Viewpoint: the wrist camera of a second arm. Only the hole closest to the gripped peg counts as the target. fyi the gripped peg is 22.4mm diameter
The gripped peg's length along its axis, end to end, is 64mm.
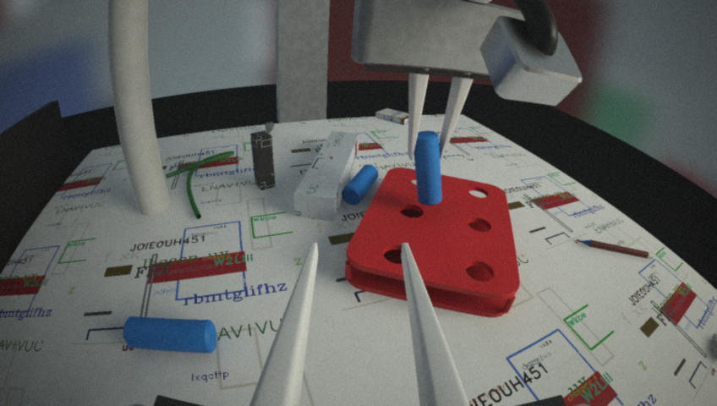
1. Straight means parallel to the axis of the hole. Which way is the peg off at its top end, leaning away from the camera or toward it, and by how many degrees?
Away from the camera, 3°

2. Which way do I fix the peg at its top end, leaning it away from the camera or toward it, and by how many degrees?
Toward the camera, 3°

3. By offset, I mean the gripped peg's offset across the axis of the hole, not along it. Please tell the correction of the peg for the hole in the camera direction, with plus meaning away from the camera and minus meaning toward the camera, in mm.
-6.1 mm

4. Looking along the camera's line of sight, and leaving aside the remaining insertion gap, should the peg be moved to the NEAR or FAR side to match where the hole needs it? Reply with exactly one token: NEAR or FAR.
NEAR

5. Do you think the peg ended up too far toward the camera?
No

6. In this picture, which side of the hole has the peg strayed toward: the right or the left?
It has strayed toward the right.

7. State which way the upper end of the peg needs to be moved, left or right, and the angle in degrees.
Right, 12 degrees

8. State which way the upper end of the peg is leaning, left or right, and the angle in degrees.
Left, 12 degrees

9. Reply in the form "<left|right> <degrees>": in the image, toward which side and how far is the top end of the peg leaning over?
left 12
